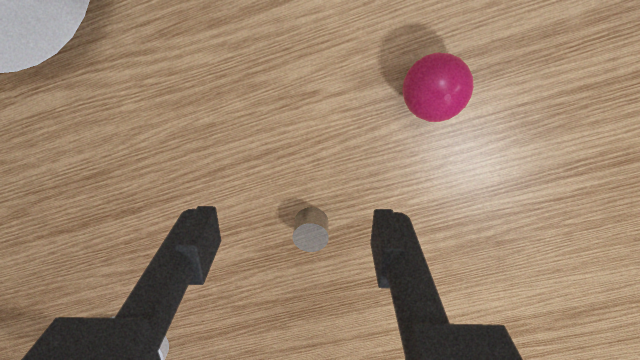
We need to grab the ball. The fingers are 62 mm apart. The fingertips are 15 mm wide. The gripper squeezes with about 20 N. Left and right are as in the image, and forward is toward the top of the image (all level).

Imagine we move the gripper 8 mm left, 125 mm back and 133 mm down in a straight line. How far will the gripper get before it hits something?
All the way
